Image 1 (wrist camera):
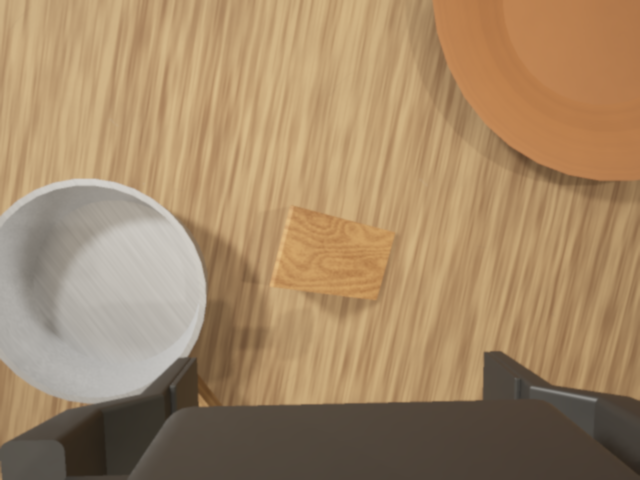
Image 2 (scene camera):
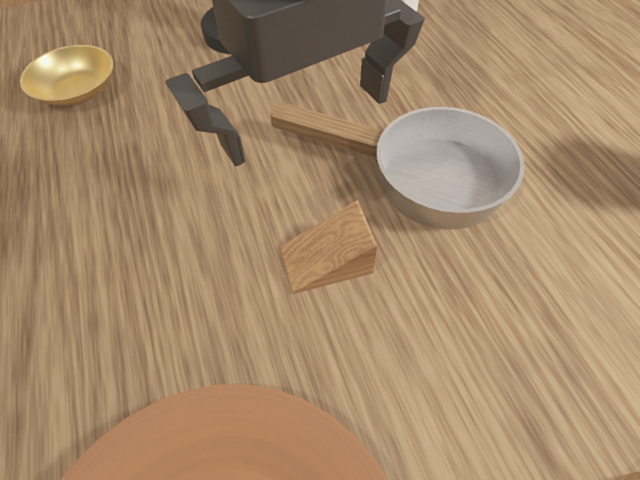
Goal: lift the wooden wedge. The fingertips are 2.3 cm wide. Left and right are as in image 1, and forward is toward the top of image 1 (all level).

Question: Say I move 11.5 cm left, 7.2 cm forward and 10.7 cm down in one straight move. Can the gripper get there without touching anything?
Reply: No

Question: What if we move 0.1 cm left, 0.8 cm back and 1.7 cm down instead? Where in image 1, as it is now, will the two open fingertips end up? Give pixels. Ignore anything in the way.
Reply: (209, 389) and (461, 383)

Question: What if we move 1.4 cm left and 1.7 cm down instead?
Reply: (173, 369) and (427, 364)
